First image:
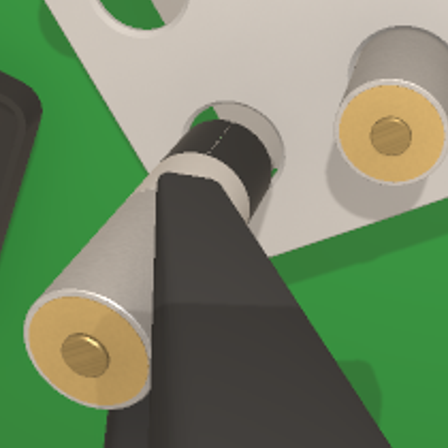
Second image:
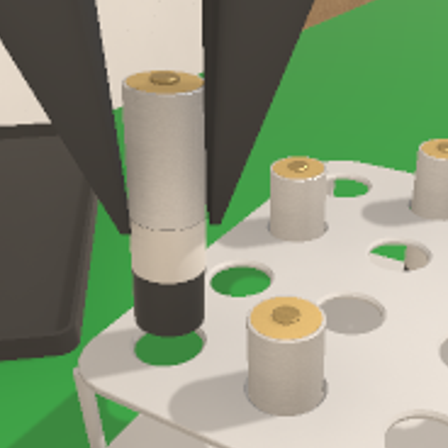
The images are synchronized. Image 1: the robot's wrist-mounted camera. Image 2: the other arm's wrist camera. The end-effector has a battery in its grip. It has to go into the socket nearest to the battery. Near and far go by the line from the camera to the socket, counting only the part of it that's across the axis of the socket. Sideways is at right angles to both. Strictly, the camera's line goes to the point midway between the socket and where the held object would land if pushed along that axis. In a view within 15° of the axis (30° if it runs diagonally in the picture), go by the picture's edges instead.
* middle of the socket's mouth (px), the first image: [232, 150]
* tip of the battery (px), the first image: [223, 166]
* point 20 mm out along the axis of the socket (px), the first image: [205, 195]
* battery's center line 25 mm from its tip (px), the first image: [185, 218]
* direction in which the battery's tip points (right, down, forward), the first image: [0.33, -0.35, 0.88]
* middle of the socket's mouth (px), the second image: [168, 341]
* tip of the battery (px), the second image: [169, 317]
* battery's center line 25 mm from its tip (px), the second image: [168, 244]
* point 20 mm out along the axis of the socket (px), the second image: [161, 287]
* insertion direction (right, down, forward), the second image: [0.03, 0.80, 0.60]
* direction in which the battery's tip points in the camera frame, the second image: [-0.04, 0.82, 0.57]
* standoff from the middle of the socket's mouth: 9 mm
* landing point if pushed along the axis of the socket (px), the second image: [172, 341]
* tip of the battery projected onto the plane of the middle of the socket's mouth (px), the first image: [235, 146]

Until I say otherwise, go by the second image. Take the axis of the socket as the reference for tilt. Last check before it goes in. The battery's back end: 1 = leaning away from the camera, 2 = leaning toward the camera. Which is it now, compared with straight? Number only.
1

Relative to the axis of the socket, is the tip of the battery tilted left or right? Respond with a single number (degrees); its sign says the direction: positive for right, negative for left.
-4.5

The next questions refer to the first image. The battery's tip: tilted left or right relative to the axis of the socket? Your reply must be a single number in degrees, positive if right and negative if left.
2.2

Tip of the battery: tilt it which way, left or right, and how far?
2.2° to the left
